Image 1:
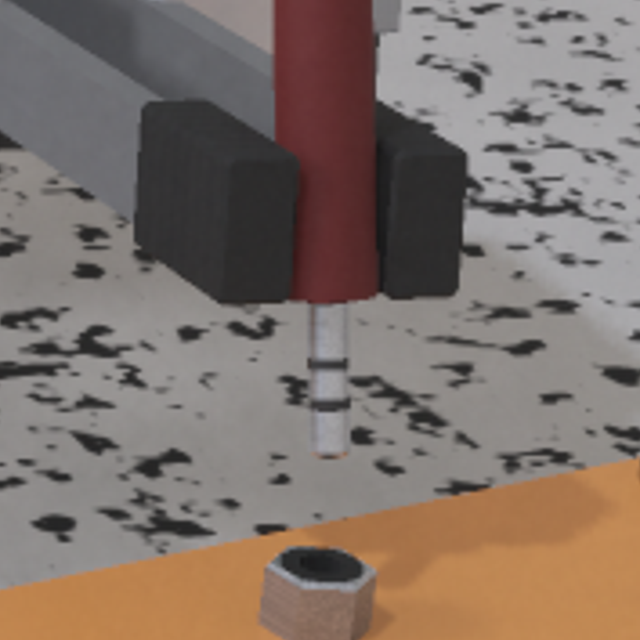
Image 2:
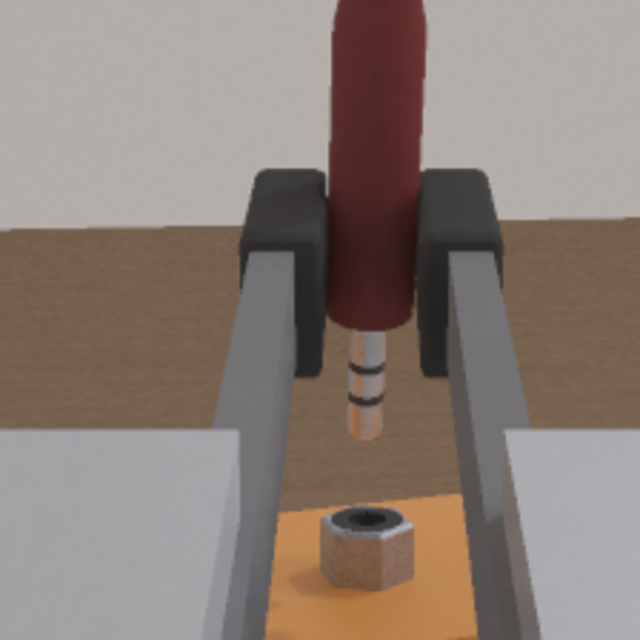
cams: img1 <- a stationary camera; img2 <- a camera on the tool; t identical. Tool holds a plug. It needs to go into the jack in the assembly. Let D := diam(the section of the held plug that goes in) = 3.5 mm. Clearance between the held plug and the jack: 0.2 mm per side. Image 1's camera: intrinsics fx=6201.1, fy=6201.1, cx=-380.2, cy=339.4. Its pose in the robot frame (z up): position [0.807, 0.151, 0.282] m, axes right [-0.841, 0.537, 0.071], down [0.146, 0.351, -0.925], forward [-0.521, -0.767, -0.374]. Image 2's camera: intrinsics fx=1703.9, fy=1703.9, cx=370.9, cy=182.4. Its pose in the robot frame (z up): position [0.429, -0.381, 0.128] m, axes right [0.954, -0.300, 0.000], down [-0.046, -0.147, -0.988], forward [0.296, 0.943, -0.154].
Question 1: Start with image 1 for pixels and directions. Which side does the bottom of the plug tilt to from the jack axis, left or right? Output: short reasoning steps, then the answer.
Bottom at [330, 456]
30 mm back along its center line: [324, 111]
If it were straight, that would be at [370, 131]
The difference has a component of 48.5 px left
At about 11.8 px/mm, that's 48.5 / 11.8 = 4.1 mm
Its top leans asin(4.1 / 30) = 8° that way, so its bottom points right
=> right
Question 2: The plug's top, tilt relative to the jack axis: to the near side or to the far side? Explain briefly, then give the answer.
If it were straight, the plug would be seen about 68° from end-on
It's seen about 81° from end-on
Its top leans 81 - 68 = 13° to the far side, so its bottom points to the near side
=> far side
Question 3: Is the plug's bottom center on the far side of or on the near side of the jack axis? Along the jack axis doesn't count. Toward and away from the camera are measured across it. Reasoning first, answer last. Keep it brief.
Image 1: bottom at [330, 456], jack at [321, 565]
Image 2: bottom at [364, 433], jack at [367, 519]
Let g be the gap along the axis, d the offset away from image 1's camera, and s the offset to the right in image 1
s ≈ -0.4 mm
In image 1 it looks 9.4 mm out along the axis: 0.92 g + 0.4 d = 9.4
In image 2 it looks 8.4 mm out along the axis: 0.94 g - 0.31 d + 0.14 s = 8.4
Solving: g = 9.5 mm, d = 1.6 mm
=> far side
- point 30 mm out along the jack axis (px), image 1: [361, 243]
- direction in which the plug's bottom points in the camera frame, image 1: [0.03, 0.99, 0.14]
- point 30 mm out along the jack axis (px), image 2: [366, 229]
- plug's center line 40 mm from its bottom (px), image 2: [378, 57]
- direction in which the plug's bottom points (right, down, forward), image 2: [-0.03, 0.91, 0.41]
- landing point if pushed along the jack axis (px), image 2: [364, 524]
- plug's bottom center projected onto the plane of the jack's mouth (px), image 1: [317, 557]
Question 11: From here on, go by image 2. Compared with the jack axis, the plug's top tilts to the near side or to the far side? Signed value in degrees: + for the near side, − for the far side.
15
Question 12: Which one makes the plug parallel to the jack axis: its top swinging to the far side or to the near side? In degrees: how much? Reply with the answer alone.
far side, 15°
